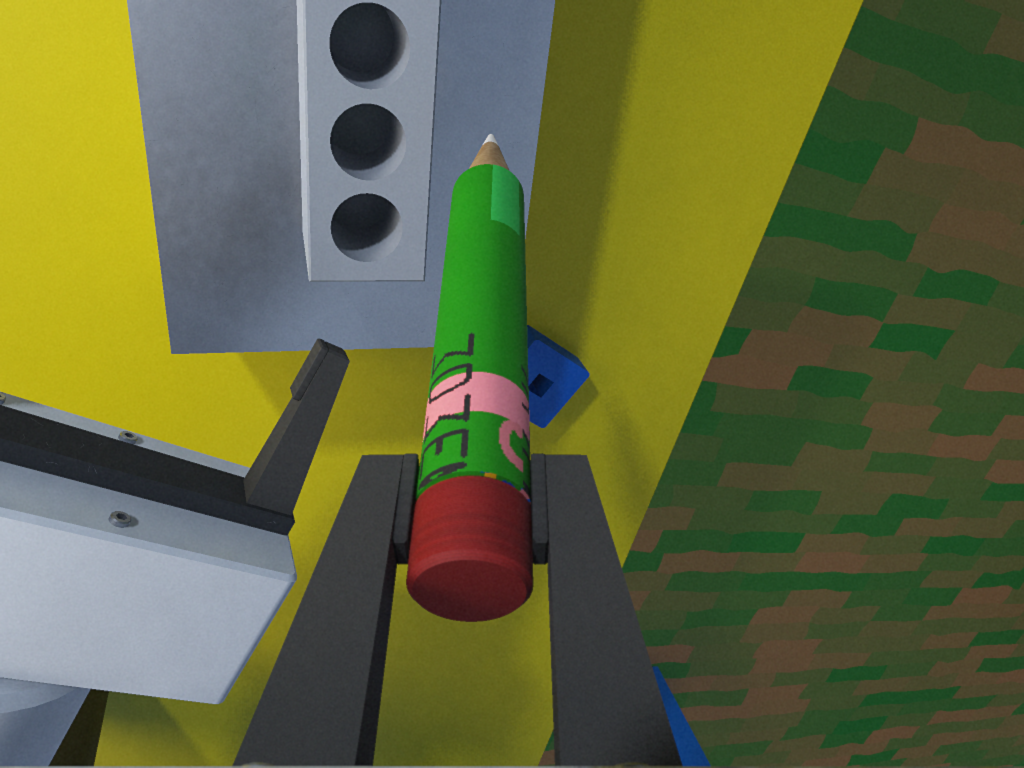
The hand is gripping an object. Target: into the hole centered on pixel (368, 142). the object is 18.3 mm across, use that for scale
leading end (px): [491, 137]
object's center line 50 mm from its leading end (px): [486, 228]
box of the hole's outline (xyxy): [330, 103, 405, 180]
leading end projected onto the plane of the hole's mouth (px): [483, 130]
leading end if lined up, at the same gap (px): [372, 150]
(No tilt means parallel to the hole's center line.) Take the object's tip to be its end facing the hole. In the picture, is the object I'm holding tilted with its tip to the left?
No
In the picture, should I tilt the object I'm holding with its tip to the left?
Yes
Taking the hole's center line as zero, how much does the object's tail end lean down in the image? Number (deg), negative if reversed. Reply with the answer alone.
+12
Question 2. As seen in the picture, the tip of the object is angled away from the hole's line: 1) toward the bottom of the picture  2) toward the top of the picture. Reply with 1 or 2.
2
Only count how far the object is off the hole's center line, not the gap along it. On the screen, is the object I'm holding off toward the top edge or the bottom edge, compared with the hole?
top
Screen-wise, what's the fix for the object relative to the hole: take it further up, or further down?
Take it further down on the screen.
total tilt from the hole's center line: 20°
